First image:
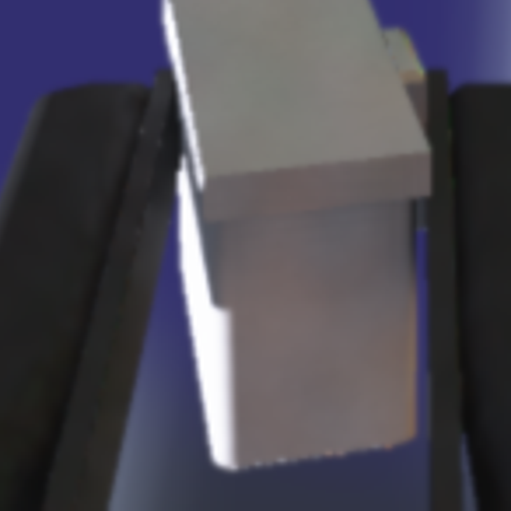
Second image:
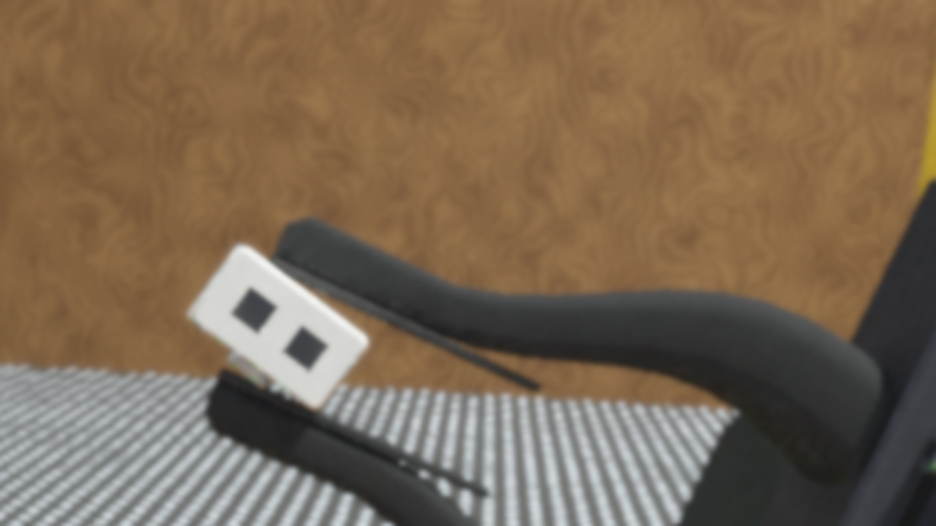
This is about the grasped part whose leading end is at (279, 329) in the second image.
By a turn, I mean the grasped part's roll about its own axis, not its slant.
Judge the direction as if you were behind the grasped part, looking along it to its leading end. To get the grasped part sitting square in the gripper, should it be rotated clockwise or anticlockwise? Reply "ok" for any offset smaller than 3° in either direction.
Clockwise
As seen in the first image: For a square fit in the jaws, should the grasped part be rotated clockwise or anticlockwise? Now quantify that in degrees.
Clockwise, 12°
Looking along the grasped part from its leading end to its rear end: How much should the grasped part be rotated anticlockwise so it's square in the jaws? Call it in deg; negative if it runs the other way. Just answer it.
+12
